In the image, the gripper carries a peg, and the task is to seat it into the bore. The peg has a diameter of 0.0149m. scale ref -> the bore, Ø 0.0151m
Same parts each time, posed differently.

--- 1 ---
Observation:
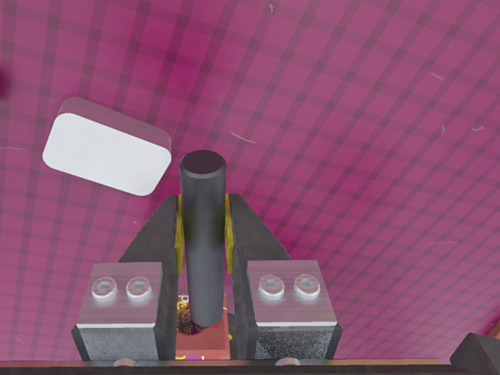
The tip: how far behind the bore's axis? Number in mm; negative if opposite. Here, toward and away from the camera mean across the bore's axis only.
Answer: -6
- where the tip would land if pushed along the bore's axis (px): [206, 328]
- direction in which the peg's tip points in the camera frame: [0.03, 0.83, 0.56]

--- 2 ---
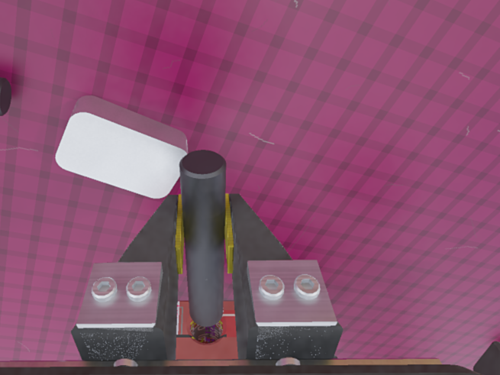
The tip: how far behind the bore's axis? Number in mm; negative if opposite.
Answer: 0
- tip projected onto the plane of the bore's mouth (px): [206, 324]
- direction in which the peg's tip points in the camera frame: [0.03, 0.83, 0.56]

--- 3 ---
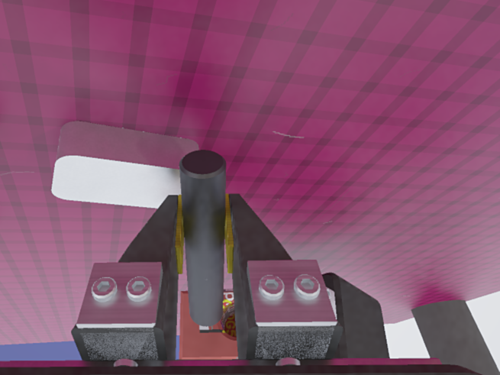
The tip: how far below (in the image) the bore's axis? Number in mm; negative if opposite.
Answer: -1
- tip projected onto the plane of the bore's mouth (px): [209, 317]
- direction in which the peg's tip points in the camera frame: [0.03, 0.83, 0.56]

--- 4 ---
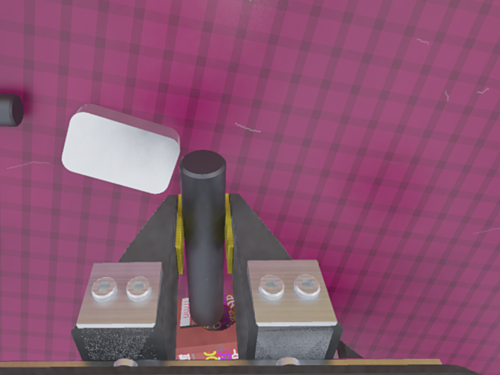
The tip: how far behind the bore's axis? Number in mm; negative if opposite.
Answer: -2
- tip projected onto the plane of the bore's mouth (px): [208, 319]
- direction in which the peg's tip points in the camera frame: [0.03, 0.83, 0.56]

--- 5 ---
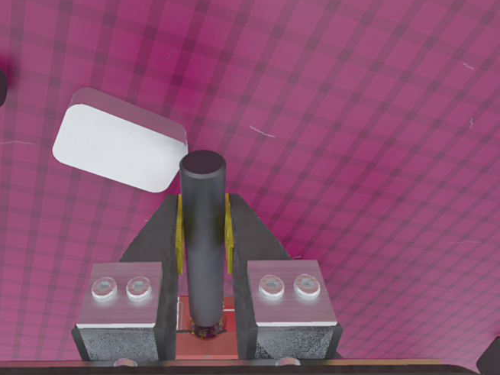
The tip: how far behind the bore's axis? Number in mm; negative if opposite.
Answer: 0
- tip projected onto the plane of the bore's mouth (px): [206, 320]
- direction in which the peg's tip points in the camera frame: [0.03, 0.83, 0.56]

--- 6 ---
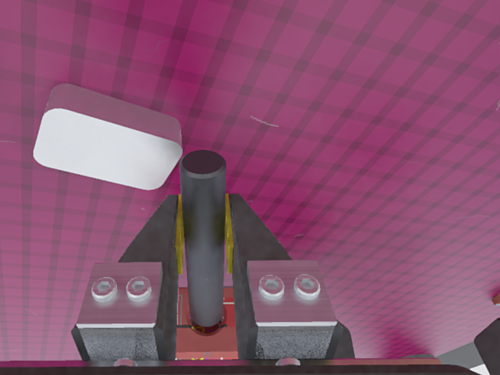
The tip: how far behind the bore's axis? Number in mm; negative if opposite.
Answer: 0
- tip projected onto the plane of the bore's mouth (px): [206, 314]
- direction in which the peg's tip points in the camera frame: [0.03, 0.83, 0.56]

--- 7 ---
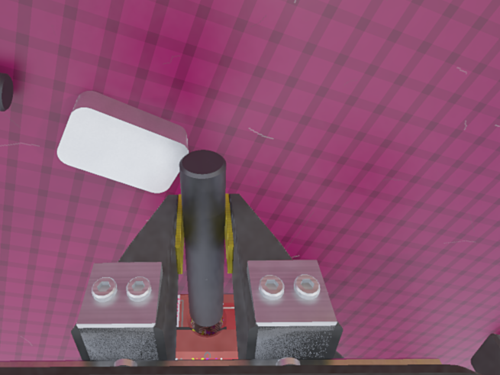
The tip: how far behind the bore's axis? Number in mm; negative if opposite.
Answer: -3
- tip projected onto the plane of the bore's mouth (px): [206, 323]
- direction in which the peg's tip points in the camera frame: [0.03, 0.83, 0.56]
